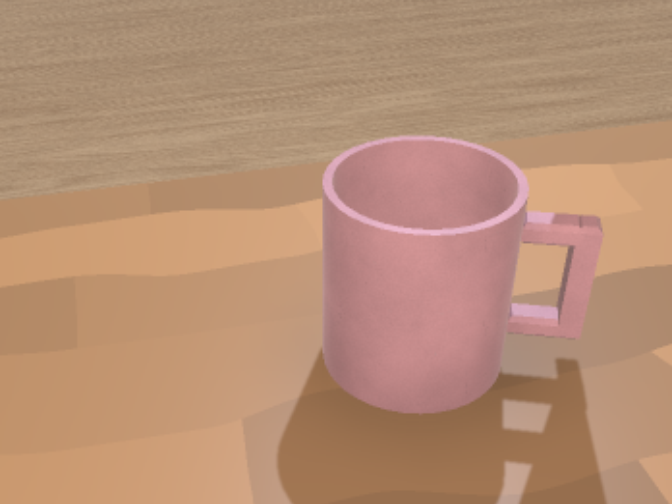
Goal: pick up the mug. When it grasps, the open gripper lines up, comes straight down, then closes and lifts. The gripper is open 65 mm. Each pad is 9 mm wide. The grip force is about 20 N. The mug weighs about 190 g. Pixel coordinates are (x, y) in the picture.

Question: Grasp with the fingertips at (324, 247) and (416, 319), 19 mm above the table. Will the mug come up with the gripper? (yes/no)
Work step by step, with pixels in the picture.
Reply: Way in: clear.
The fingers overlap it by 63 mm from their tips.
Width at the pads: 3 mm
Once gripped, the pads press on it head-on.
Weight: about 190 g
Center of mass: (431, 286), 40 mm horizontally from the middle of where it's gripped
The pads can hold that.
Answer: yes
